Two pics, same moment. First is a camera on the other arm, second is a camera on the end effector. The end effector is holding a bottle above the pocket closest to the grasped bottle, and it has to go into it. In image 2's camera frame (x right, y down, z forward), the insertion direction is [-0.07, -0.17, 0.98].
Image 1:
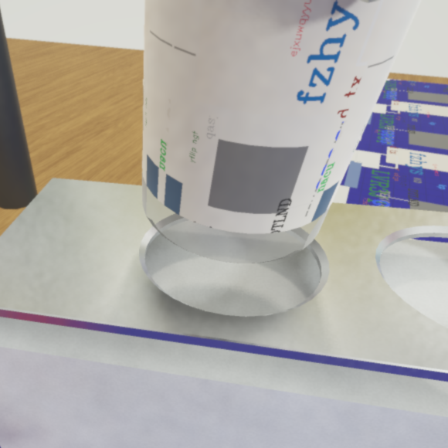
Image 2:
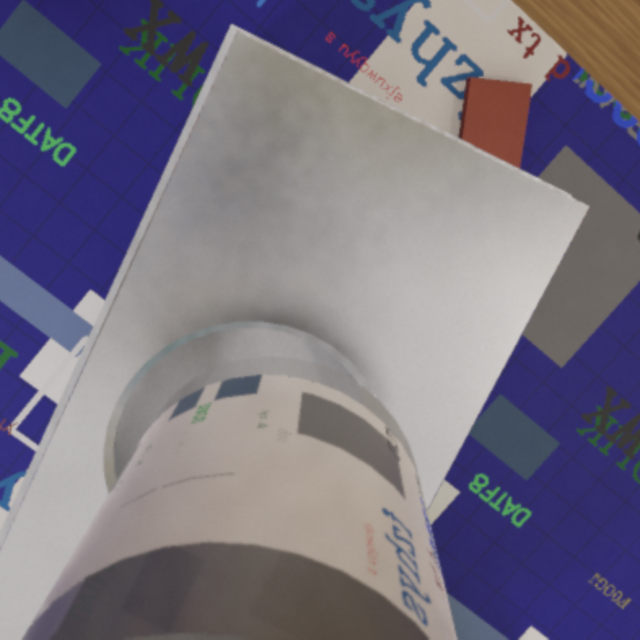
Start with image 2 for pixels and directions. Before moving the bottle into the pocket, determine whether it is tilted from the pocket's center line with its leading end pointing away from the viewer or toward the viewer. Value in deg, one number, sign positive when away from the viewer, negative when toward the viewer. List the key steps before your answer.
If it were straight, the bottle would be seen about 28° from end-on
It's seen about 28° from end-on
Its back end leans 28 - 28 = 0°
So: 0
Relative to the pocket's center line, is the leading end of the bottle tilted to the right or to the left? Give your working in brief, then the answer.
Leading end at (275, 489)
30 mm back along its center line: (262, 572)
If it were straight, that would be at (288, 572)
The difference has a component of 26.0 px to the left
At about 5.82 px/mm, that's 26.0 / 5.82 = 4.5 mm
Its back end leans asin(4.5 / 30) = 9° that way, so its leading end points to the right
So: right
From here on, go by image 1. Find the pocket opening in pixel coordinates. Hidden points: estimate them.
(231, 251)
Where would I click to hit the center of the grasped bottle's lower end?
(229, 205)
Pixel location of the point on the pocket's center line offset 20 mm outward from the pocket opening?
(239, 200)
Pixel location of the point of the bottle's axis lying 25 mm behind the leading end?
(244, 135)
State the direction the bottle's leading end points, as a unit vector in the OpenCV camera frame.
[-0.03, 0.67, 0.74]
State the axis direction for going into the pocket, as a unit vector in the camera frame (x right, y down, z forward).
[0.00, 0.77, 0.64]
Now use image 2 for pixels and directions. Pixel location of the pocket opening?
(247, 459)
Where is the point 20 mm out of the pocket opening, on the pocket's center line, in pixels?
(251, 502)
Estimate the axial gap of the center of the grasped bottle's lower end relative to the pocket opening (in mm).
15.5
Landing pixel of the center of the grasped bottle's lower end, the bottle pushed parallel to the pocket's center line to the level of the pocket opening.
(270, 456)
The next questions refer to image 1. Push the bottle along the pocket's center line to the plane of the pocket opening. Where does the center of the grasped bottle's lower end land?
(224, 243)
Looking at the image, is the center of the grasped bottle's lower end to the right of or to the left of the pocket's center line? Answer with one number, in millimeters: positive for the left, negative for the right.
2.8
